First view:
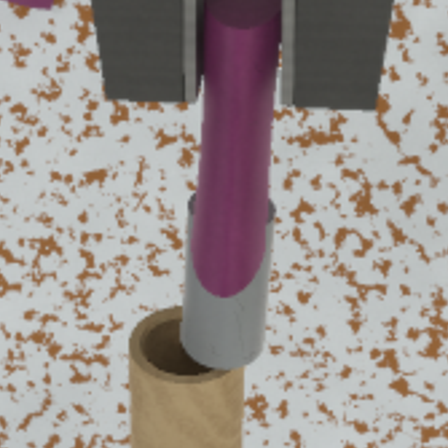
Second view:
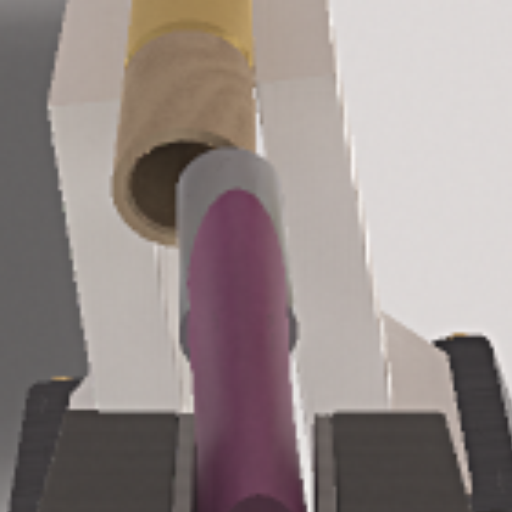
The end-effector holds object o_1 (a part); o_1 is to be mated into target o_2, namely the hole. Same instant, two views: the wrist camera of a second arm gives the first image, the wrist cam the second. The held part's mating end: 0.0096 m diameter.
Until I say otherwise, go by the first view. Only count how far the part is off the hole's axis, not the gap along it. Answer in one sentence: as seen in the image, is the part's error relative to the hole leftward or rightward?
Its error is rightward.

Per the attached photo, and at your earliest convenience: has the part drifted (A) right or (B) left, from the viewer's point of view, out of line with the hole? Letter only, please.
A

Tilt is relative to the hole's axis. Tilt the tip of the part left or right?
Right

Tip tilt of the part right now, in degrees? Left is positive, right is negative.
+2°
